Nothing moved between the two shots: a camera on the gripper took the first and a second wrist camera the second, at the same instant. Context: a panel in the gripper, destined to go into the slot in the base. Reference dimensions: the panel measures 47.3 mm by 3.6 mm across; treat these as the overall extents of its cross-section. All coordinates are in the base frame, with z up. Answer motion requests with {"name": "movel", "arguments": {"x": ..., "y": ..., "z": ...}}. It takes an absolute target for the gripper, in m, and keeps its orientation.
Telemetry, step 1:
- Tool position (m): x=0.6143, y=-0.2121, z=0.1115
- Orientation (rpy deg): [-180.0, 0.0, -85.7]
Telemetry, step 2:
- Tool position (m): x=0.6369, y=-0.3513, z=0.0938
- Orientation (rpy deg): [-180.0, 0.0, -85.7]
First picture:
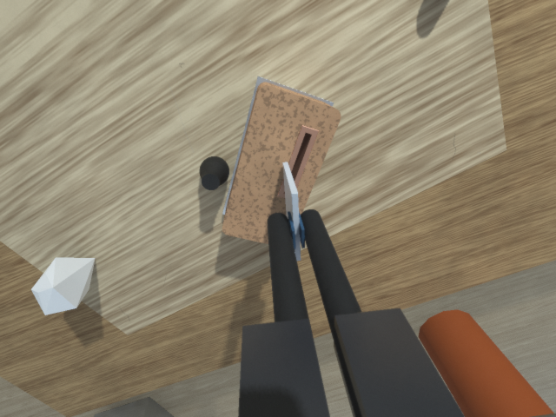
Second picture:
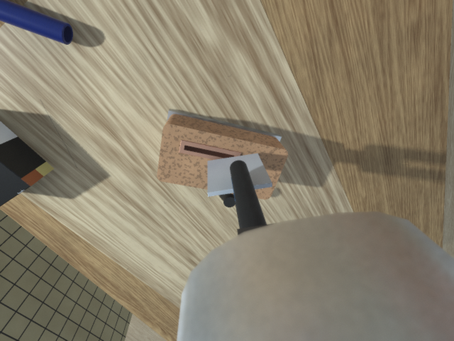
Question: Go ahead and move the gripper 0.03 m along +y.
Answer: {"name": "movel", "arguments": {"x": 0.6369, "y": -0.3213, "z": 0.0938}}
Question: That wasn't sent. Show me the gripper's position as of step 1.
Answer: x=0.6143, y=-0.2121, z=0.1115
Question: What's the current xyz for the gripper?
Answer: x=0.6369, y=-0.3513, z=0.0938
